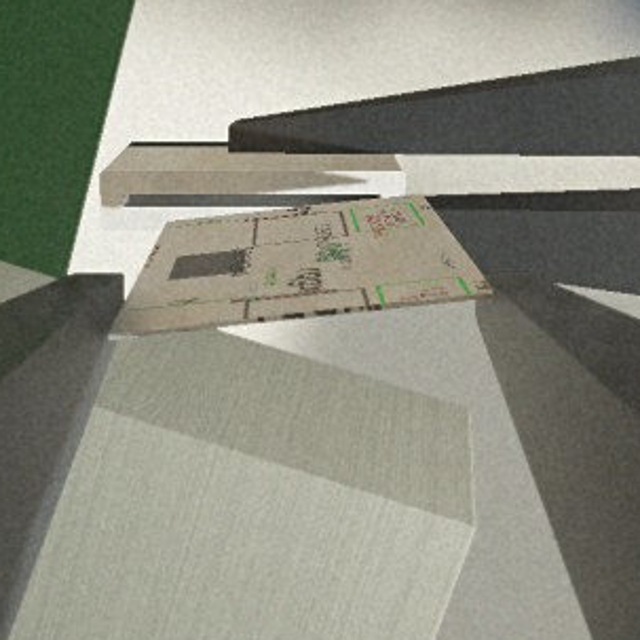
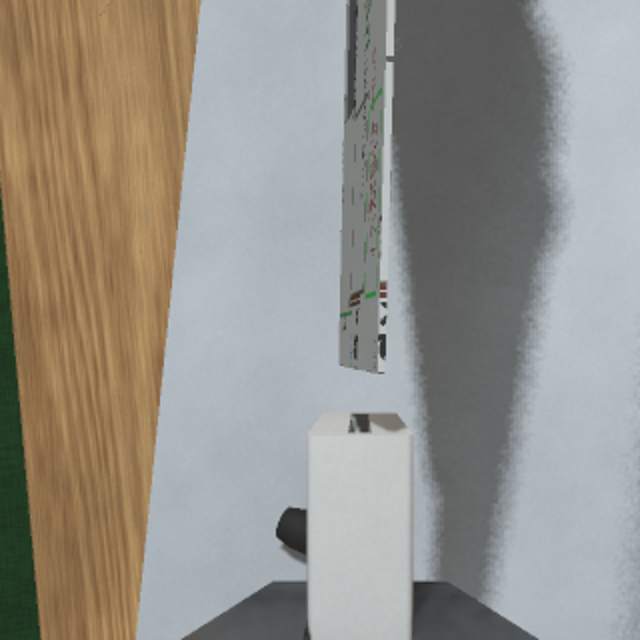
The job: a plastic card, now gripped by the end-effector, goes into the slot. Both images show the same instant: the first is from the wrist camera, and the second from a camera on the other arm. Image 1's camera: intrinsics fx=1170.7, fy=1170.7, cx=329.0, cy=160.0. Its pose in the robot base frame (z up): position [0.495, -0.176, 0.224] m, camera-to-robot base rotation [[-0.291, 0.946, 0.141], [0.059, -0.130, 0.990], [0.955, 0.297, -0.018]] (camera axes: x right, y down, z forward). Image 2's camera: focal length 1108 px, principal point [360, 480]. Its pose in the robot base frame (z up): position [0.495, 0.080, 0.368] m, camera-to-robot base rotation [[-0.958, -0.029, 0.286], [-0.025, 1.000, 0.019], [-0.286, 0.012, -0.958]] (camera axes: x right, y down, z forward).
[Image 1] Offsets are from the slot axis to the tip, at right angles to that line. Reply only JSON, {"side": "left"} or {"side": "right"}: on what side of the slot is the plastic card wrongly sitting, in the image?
{"side": "right"}
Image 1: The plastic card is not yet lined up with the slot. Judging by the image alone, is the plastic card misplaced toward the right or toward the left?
Toward the right
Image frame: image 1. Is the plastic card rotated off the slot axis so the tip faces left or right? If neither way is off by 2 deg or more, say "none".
none
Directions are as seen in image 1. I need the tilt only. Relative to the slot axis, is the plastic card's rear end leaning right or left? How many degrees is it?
Right, 1 deg
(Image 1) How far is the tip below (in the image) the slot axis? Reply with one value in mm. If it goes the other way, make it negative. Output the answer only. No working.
0
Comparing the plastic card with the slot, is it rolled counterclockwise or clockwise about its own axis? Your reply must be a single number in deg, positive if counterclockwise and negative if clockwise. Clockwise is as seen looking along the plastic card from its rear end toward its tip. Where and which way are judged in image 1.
6
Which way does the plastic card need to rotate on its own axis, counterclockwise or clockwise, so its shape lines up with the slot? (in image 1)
Clockwise
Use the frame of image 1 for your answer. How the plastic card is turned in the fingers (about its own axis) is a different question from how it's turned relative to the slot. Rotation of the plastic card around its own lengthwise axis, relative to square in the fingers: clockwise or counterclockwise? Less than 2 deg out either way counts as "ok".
Counterclockwise
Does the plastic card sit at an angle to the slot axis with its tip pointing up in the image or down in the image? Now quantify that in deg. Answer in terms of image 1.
Down, 1 deg
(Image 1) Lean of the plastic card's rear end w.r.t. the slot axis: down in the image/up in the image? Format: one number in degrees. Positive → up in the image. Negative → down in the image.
1
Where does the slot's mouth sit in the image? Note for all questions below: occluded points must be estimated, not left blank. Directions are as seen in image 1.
[252, 200]
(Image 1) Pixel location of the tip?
[294, 209]
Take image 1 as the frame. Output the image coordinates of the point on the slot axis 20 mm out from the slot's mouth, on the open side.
[248, 219]
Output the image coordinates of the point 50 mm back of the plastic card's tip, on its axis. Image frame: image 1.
[298, 260]
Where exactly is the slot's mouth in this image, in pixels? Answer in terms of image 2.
[359, 421]
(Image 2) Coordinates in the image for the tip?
[357, 369]
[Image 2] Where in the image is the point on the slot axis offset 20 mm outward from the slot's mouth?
[359, 288]
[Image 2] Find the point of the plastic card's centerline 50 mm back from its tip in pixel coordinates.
[366, 5]
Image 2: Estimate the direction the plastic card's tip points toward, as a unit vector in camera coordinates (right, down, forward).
[-0.02, 0.99, 0.12]
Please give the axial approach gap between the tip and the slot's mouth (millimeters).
8 mm
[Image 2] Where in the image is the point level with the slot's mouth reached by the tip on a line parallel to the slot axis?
[357, 425]
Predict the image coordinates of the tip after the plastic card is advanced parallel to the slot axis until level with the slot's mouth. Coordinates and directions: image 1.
[294, 202]
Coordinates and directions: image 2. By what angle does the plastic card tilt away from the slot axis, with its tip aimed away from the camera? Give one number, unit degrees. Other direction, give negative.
1
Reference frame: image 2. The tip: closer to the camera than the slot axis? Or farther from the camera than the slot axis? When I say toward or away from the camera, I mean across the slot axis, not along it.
Closer
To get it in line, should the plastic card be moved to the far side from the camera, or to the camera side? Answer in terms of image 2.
To the far side from the camera, 9 mm.
